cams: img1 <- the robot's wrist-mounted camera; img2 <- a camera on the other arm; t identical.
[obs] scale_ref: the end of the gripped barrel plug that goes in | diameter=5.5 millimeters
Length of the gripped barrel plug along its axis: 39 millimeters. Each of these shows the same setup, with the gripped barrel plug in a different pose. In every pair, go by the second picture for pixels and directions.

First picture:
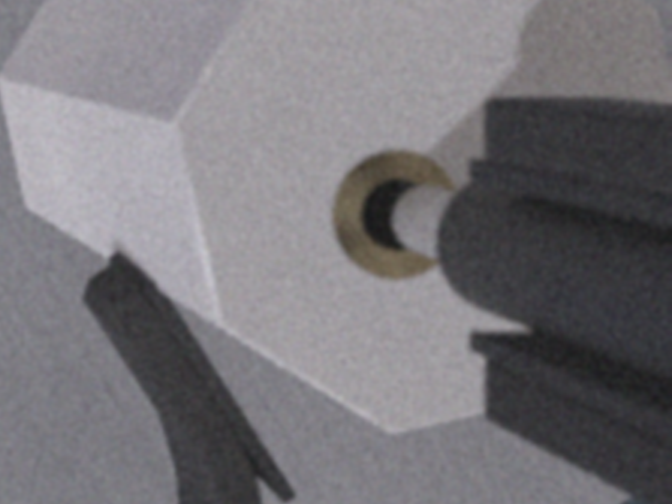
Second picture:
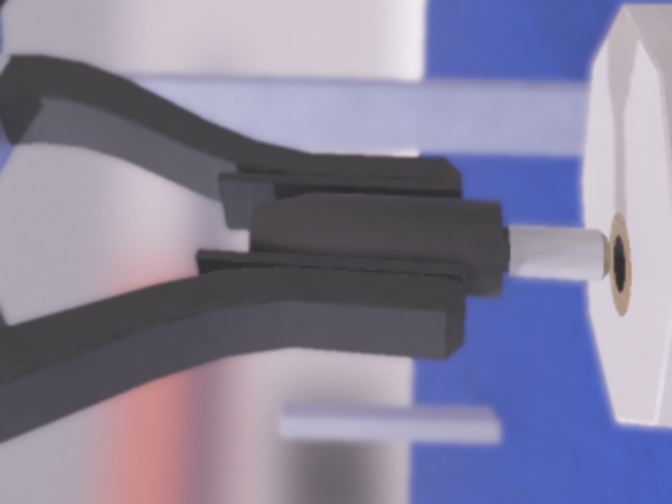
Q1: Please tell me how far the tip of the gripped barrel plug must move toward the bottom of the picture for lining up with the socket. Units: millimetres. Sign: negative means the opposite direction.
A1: 0.8
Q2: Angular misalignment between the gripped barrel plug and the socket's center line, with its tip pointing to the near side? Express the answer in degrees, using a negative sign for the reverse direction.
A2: 0
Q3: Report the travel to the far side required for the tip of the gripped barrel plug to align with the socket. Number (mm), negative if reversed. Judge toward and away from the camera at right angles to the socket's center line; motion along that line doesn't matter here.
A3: 0.9
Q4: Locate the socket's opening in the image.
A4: x=619, y=263

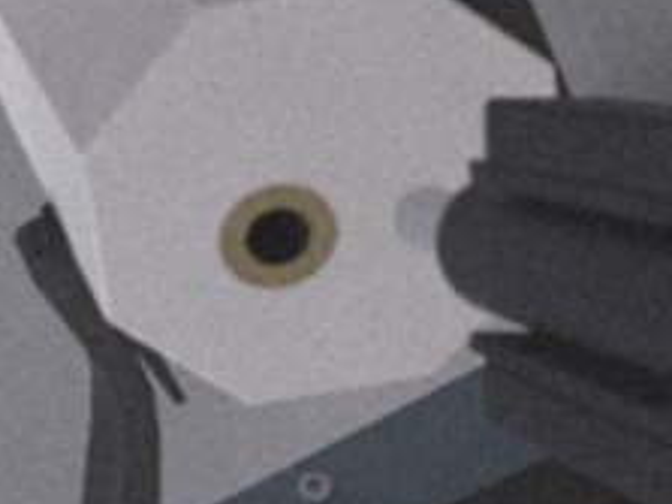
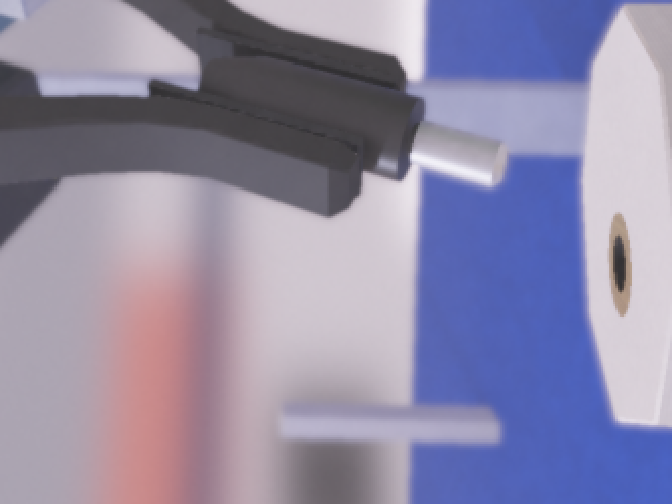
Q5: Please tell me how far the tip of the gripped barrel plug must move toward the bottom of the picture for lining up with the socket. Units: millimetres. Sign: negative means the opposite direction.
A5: 10.0
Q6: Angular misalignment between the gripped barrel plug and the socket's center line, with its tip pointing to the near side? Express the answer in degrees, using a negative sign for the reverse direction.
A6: 10
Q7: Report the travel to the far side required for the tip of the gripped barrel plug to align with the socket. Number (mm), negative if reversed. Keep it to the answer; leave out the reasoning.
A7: -1.1
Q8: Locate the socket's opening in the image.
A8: x=619, y=263

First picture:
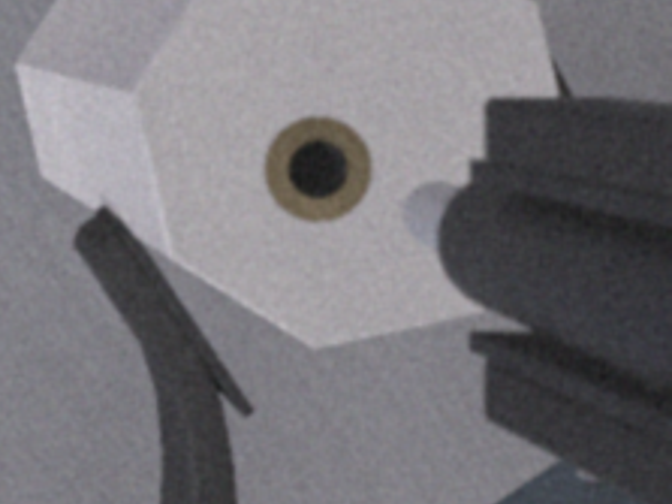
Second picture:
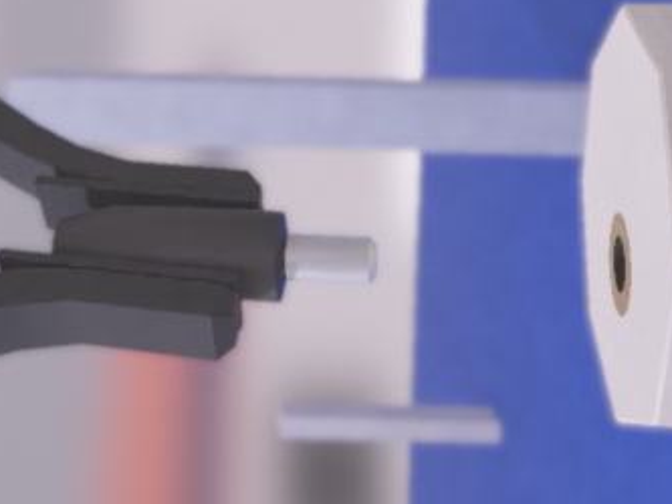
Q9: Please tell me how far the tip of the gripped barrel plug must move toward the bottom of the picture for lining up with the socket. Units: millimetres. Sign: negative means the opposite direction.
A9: -1.3
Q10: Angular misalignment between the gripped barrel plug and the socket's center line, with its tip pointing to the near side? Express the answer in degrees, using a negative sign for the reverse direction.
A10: -1
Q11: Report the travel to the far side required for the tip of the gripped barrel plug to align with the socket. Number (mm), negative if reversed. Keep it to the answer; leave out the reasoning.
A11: -1.4
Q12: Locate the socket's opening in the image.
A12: x=619, y=263

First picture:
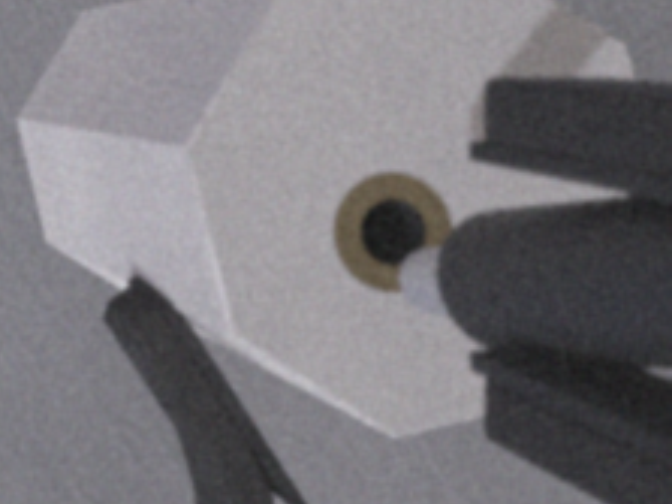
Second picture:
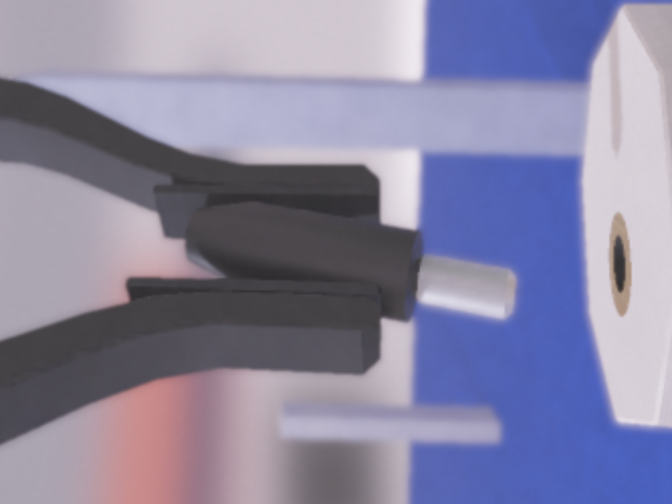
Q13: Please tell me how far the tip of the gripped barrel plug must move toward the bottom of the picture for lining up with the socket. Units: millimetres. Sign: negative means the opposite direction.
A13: -4.0
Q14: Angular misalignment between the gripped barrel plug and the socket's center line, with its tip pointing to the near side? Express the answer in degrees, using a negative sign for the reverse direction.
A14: 7
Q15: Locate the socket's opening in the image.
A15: x=619, y=263

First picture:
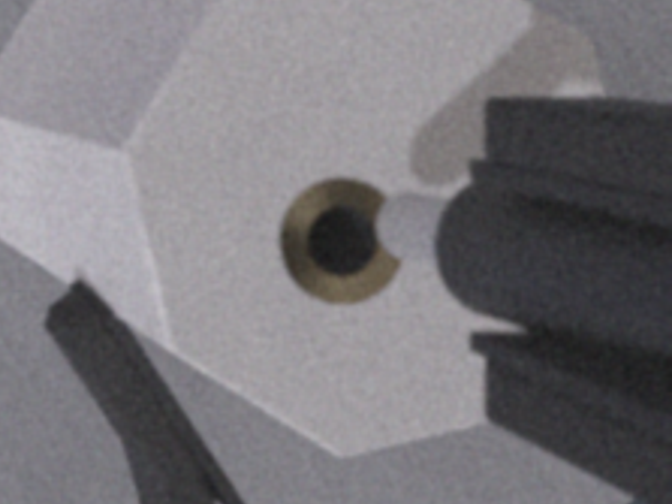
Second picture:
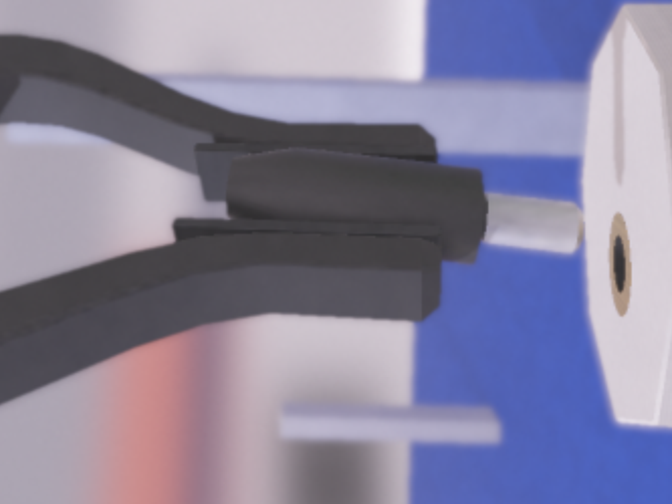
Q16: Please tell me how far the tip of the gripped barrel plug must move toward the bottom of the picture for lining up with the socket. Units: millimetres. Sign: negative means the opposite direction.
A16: 3.5
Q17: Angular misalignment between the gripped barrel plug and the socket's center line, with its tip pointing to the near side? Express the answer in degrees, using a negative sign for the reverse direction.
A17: -5
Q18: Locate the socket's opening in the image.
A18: x=619, y=263

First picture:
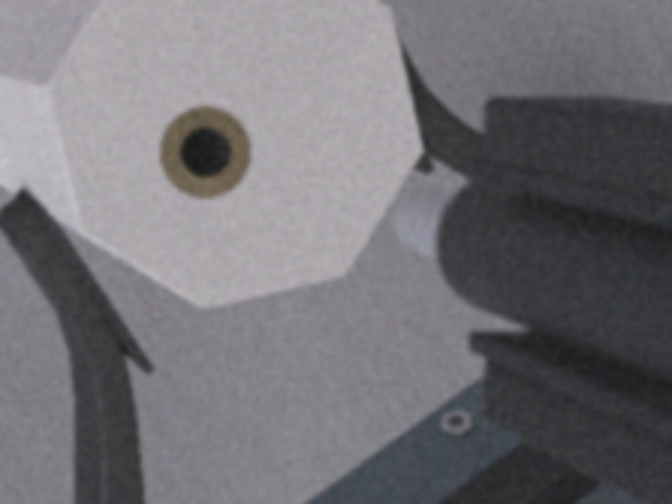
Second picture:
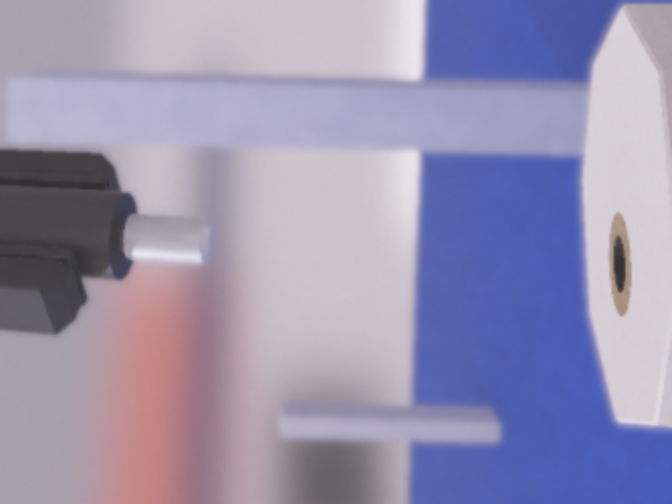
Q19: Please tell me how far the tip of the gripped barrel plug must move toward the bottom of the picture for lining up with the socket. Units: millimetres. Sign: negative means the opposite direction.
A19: -0.2
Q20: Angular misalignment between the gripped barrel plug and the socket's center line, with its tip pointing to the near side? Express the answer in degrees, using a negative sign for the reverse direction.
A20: 0
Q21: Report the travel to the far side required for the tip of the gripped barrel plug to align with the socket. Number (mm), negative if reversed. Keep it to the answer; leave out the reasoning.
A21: -0.2
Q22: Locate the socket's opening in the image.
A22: x=619, y=263
